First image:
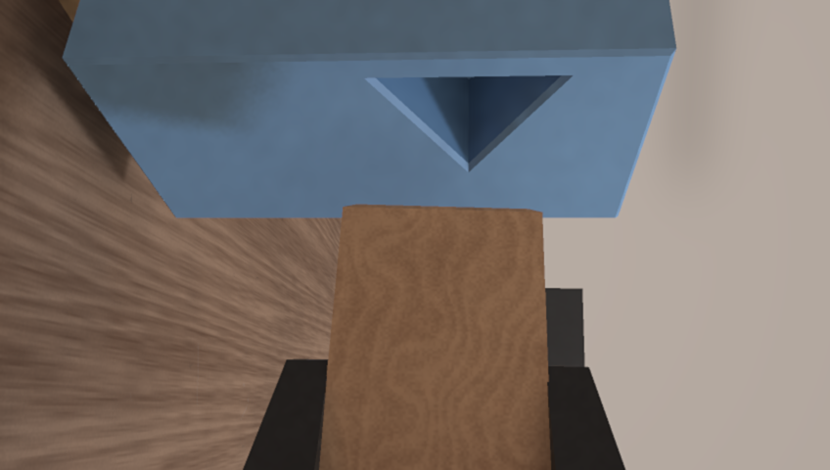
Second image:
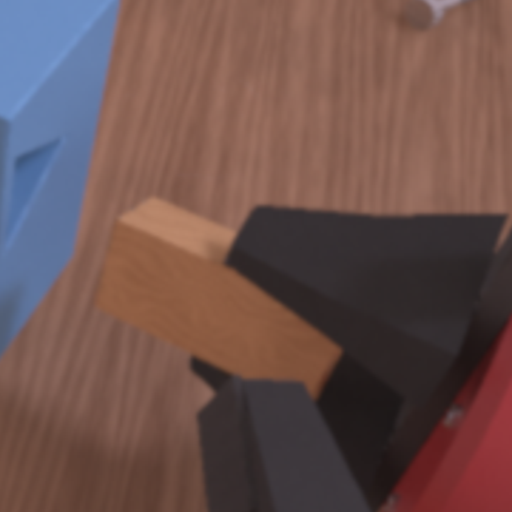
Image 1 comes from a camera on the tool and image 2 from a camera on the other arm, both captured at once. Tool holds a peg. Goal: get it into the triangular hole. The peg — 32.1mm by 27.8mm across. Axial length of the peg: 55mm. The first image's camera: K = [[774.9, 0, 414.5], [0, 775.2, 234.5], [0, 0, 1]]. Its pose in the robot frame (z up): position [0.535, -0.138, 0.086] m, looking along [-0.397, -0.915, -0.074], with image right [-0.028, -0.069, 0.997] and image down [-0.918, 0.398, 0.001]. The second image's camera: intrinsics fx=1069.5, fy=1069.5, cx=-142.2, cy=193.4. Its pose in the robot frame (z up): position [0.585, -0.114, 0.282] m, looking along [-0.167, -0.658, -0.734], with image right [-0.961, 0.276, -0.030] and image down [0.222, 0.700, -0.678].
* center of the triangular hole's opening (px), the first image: (468, 112)
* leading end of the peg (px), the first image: (441, 229)
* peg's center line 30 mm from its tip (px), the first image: (436, 401)
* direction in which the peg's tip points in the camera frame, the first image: [0.04, -0.89, 0.45]
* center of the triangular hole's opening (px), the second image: (30, 183)
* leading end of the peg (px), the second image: (118, 239)
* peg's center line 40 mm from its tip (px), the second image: (278, 312)
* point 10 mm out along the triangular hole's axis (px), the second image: (66, 199)
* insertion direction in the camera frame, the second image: [-0.82, -0.40, 0.40]
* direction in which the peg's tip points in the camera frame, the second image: [-0.83, -0.40, 0.39]
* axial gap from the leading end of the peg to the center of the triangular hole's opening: 25.3 mm
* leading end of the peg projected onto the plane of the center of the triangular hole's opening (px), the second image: (26, 198)
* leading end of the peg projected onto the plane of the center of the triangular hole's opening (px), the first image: (444, 109)
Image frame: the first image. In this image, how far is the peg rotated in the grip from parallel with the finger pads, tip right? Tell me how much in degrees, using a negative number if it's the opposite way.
+1
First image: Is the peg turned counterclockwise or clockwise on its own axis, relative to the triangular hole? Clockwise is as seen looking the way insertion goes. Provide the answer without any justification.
clockwise
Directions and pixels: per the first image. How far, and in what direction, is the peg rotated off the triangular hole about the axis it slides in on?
3 degrees clockwise
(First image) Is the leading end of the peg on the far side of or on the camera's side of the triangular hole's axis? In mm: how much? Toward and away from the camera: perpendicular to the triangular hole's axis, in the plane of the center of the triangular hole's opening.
camera's side, 1.0 mm
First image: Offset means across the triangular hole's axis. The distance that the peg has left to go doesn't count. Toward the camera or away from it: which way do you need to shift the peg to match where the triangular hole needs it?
Away
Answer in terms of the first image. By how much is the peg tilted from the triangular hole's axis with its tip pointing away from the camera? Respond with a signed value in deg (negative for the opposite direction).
0
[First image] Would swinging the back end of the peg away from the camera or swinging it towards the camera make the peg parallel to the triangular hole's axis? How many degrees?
0 deg
